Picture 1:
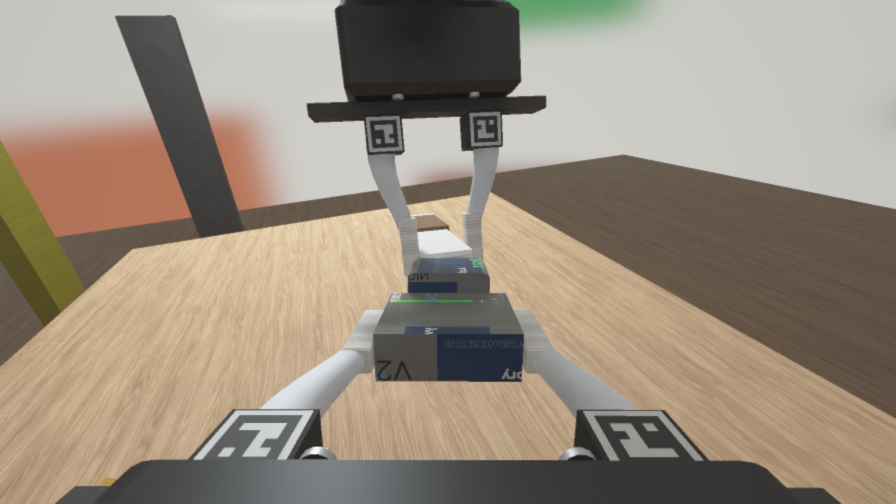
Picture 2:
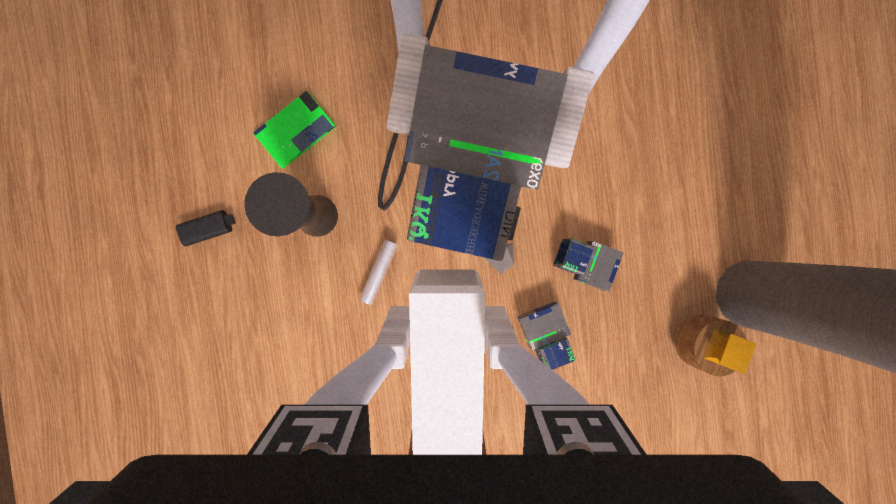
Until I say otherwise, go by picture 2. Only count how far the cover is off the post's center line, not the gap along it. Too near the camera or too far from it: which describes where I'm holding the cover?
Too far from it.

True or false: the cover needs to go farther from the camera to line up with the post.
False

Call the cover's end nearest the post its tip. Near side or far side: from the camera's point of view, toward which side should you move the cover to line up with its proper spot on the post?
Near side

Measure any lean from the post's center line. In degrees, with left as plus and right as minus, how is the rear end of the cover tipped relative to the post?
-12°

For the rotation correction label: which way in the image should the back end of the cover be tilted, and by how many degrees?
Left, 12°

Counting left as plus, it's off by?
-3.1 mm

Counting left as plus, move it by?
3.1 mm

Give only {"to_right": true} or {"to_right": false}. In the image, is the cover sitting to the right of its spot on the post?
{"to_right": true}
